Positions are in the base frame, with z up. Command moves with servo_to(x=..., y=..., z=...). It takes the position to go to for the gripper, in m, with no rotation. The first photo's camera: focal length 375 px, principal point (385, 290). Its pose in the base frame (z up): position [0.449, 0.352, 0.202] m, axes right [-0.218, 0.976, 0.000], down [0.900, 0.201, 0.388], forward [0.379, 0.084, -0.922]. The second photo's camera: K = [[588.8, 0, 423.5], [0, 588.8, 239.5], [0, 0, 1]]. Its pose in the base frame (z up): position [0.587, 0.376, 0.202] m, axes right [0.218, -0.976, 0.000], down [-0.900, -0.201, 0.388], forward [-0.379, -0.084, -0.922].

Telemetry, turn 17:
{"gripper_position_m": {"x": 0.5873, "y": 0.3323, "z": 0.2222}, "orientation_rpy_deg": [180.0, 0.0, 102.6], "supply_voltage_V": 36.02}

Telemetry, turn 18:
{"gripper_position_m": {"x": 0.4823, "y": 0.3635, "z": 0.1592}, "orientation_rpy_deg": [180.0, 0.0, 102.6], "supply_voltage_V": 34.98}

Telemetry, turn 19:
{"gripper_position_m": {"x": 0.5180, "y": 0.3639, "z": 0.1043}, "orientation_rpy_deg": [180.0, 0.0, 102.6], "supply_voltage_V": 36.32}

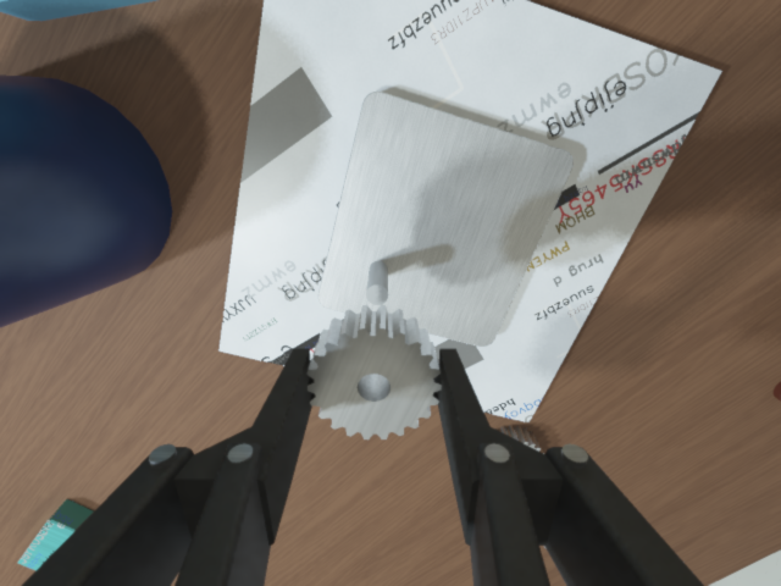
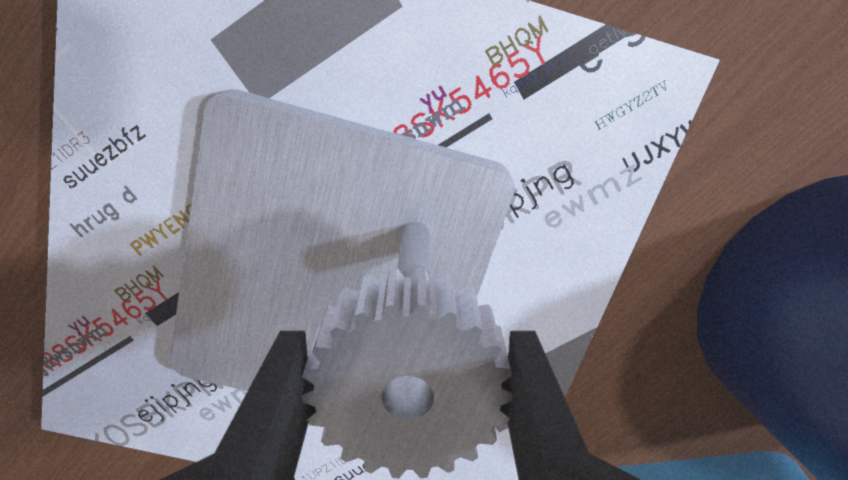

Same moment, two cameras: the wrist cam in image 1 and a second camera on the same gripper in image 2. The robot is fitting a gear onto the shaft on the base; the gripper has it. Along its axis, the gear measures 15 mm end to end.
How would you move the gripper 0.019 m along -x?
servo_to(x=0.4990, y=0.3639, z=0.1043)
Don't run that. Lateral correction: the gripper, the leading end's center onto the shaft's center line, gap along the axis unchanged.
servo_to(x=0.5137, y=0.3628, z=0.1043)
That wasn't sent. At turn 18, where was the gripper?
{"x": 0.4823, "y": 0.3635, "z": 0.1592}
